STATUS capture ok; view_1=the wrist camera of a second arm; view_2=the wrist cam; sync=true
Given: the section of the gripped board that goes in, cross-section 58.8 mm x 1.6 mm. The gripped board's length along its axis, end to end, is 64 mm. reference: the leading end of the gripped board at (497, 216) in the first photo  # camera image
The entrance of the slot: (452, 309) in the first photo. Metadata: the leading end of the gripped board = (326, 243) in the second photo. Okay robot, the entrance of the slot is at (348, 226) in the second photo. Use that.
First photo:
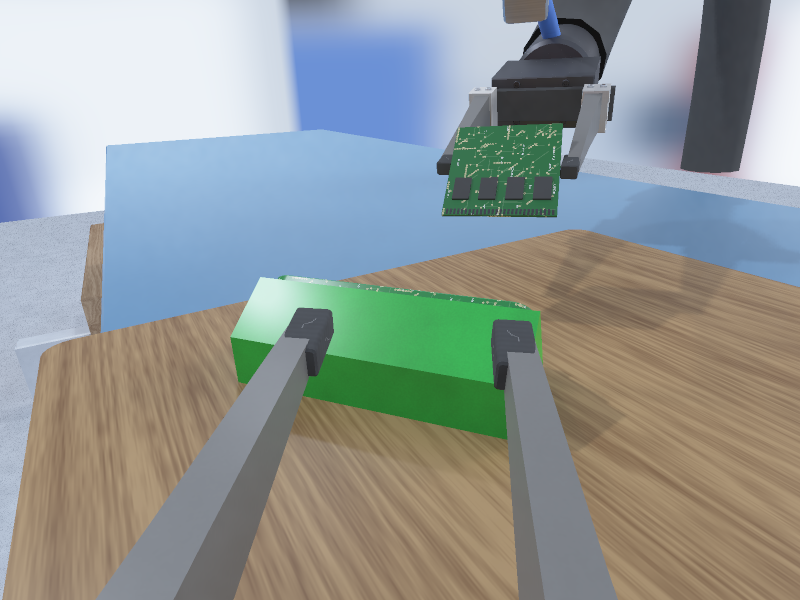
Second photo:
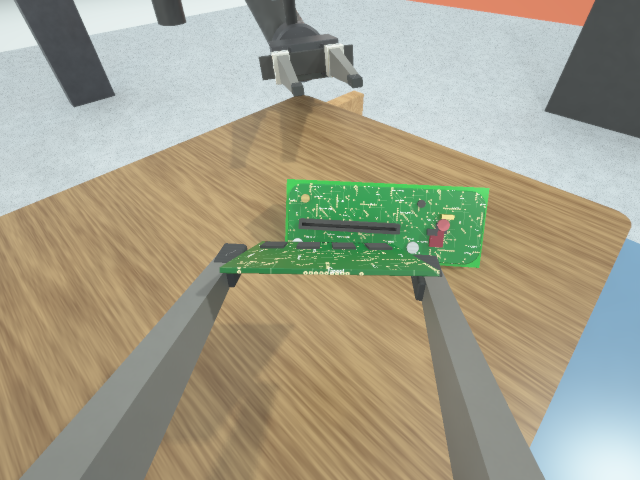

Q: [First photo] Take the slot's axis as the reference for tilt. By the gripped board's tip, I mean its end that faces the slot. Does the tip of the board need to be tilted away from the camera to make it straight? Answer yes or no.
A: no
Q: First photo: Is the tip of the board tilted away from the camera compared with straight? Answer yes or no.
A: yes
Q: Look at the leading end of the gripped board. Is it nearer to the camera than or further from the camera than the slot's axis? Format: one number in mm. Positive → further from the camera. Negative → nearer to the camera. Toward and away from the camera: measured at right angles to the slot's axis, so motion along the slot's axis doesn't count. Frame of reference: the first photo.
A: -1
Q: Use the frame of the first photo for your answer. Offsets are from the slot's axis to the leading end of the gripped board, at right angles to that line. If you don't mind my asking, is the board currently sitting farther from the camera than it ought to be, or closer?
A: closer
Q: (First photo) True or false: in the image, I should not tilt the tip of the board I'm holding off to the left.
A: False
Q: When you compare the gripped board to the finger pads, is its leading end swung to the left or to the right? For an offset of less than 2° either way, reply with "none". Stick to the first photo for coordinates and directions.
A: right
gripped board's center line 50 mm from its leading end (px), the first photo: (506, 144)
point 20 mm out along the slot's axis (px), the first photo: (462, 274)
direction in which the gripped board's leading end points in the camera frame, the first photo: [-0.19, 0.87, -0.45]
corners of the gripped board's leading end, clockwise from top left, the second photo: (264, 241), (388, 242), (388, 246), (264, 244)
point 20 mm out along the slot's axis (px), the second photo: (348, 231)
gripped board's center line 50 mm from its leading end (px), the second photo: (328, 262)
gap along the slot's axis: 59 mm
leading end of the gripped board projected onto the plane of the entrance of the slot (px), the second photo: (333, 227)
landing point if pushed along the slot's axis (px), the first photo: (472, 313)
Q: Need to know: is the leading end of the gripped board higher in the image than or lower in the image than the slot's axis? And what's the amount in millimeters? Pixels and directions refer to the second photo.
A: lower, 1 mm
